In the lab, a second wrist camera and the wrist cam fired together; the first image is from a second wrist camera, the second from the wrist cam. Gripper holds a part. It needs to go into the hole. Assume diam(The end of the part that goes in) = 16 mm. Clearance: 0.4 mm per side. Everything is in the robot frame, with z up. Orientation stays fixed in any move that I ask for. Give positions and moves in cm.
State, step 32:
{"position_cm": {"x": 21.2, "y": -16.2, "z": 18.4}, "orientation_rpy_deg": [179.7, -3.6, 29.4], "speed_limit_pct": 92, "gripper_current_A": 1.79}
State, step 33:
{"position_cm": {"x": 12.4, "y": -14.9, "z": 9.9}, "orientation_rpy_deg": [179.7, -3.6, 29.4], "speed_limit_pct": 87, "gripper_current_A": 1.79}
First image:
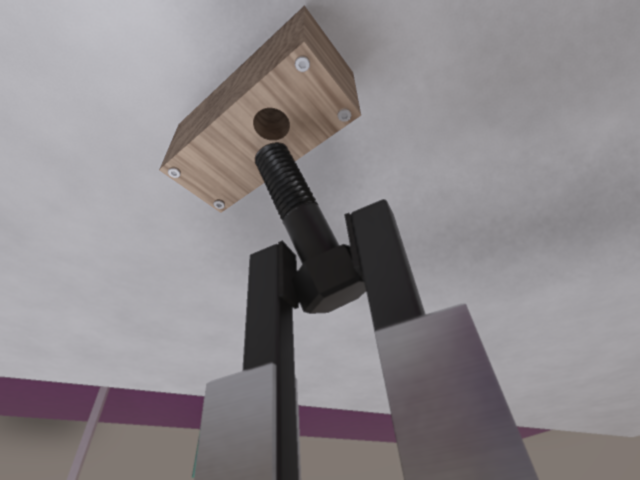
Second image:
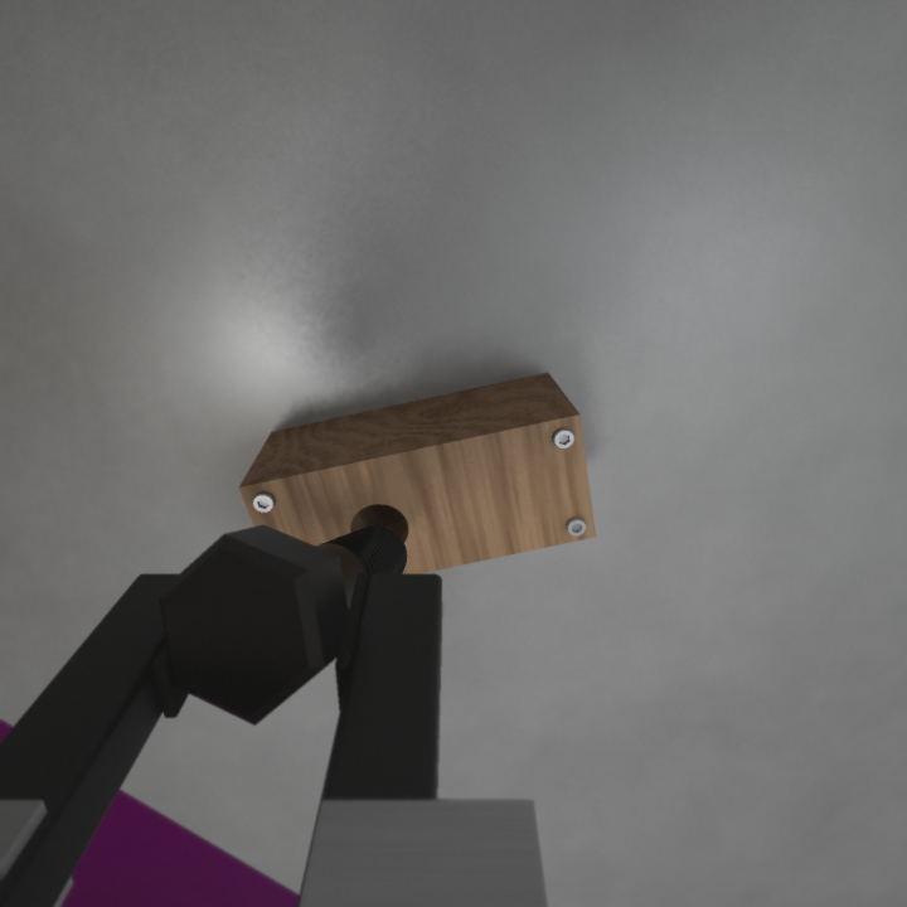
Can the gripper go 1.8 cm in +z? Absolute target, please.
{"x": 12.4, "y": -14.9, "z": 11.7}
